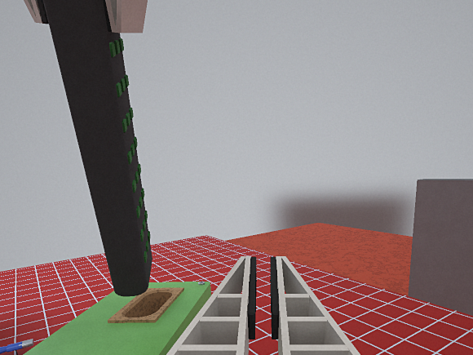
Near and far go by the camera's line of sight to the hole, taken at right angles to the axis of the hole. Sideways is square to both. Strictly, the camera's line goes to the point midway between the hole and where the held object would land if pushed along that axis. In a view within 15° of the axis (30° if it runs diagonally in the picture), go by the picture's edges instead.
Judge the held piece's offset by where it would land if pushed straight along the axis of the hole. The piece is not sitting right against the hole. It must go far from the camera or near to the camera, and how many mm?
Far from the camera, by 11.6 mm.

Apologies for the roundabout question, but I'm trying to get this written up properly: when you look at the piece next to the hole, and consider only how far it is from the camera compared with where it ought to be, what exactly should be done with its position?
Move it farther from the camera

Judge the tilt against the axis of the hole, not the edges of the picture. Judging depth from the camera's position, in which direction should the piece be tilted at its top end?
Away from the camera's position

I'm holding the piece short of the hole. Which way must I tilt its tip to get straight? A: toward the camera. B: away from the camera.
A

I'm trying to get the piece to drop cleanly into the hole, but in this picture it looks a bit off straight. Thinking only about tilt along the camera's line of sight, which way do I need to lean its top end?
Away from the camera

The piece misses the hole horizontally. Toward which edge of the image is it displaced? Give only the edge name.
left

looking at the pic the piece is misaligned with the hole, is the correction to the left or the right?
to the right

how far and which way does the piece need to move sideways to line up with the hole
5.3 mm right

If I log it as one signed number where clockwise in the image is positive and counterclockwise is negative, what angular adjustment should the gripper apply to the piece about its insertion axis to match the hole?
16°

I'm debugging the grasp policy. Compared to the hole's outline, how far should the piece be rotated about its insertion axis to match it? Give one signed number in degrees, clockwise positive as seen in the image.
16°
